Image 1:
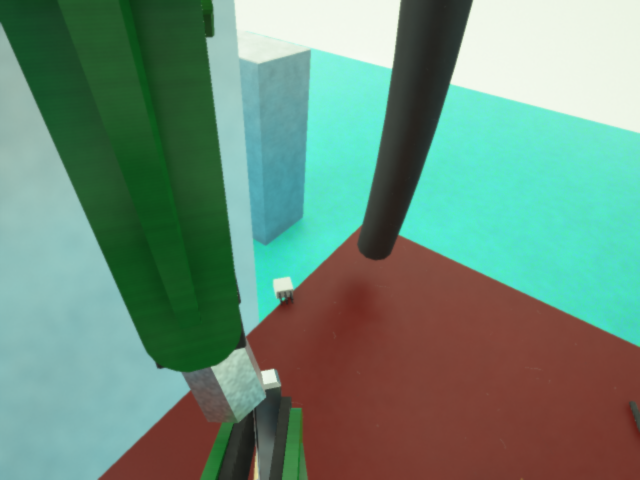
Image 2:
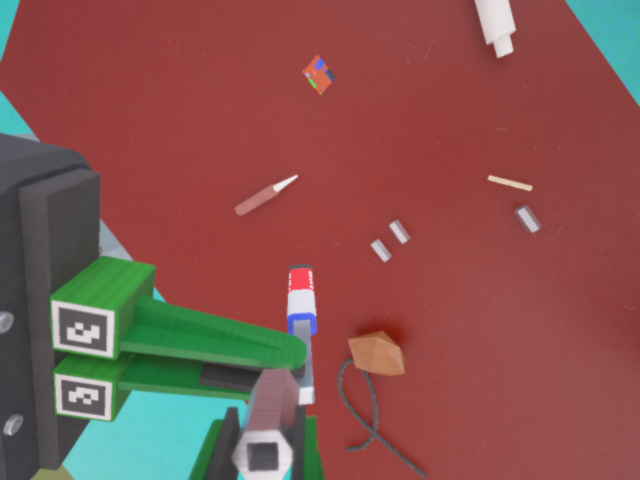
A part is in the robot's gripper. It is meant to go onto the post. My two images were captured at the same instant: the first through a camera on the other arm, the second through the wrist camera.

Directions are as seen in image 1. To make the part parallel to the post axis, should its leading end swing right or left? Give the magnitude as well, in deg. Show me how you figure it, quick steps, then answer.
Leading end at (237, 398)
10 mm back along its center line: (219, 360)
If it were straight, that would be at (233, 355)
The difference has a component of 14.4 px left
At about 5.3 px/mm, that's 14.4 / 5.3 = 2.7 mm
Its tail end leans asin(2.7 / 10) = 16° that way, so its leading end points right
Answer: 16° left
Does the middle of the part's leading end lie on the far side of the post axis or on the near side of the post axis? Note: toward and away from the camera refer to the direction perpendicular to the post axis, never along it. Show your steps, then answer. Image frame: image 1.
Image 1: leading end at (237, 398), post at (265, 377)
Image 2: leading end at (276, 388), post at (303, 398)
Let g be the gap along the axis, d the offset away from image 1's camera, and s the offset to the right in image 1
s ≈ -6.3 mm
In image 1 it looks -3.3 mm out along the axis: 0.8 g + 0.6 d + 0.03 s = -3.3
In image 2 it looks -7.7 mm across the axis (right is positive): 1.0 d - 0.02 s = -7.7
Solving: g = 2.0 mm, d = -7.8 mm
Answer: Near side
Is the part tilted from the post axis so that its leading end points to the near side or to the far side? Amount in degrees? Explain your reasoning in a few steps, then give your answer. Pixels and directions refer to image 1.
Leading end at (237, 398)
10 mm back along its center line: (219, 360)
If it were straight, that would be at (233, 355)
The difference has a component of 1.4 px to the near side
At about 2.96 px/mm, that's 1.4 / 2.96 = 0.5 mm
Its tail end leans asin(0.5 / 10) = 3° that way, so its leading end points to the far side
Answer: 3° to the far side
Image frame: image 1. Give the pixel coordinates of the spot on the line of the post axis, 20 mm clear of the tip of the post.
(260, 298)
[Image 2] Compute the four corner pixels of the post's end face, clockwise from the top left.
(294, 392), (312, 390), (312, 403), (295, 405)
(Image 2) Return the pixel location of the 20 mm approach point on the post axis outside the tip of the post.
(305, 463)
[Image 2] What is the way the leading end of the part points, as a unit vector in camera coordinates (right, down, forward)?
[-0.02, -0.12, 0.99]
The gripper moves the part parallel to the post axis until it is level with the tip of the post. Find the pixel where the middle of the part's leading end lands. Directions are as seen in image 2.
(276, 382)
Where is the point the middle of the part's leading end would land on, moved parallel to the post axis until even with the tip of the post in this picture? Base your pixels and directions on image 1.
(237, 405)
